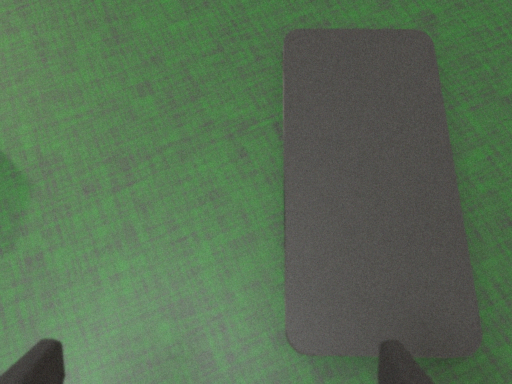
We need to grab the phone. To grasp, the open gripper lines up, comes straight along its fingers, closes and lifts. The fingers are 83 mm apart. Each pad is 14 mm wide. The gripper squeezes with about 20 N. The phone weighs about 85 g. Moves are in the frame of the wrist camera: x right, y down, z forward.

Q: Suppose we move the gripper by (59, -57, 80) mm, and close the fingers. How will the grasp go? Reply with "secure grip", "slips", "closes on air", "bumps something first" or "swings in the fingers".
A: secure grip
